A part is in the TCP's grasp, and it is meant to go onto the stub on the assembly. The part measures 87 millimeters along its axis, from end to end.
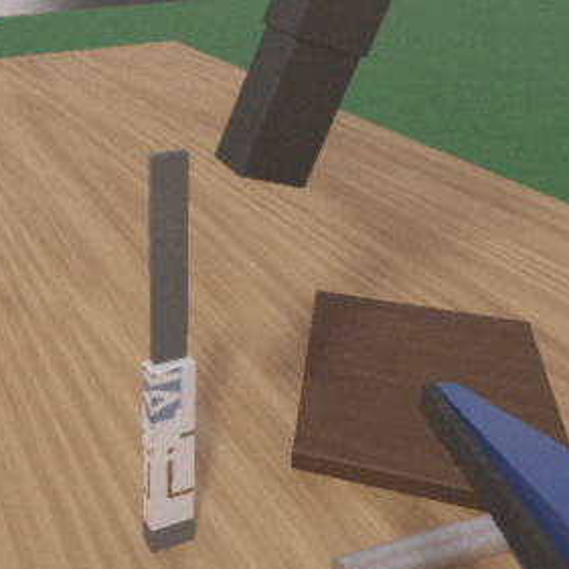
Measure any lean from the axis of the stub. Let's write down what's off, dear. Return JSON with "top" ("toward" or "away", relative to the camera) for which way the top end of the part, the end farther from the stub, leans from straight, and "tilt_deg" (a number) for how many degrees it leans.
{"top": "away", "tilt_deg": 5}

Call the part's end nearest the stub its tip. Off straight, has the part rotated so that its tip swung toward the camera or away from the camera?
Toward the camera

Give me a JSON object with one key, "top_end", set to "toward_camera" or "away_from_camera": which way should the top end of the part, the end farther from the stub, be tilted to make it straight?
{"top_end": "toward_camera"}

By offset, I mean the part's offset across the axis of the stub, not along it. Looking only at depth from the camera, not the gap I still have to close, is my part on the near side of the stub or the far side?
It's on the near side.

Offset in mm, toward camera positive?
17 mm

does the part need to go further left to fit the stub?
yes

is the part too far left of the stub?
no

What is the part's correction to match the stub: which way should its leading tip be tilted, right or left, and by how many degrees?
Right, 20 degrees

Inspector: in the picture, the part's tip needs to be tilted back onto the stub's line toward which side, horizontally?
Right
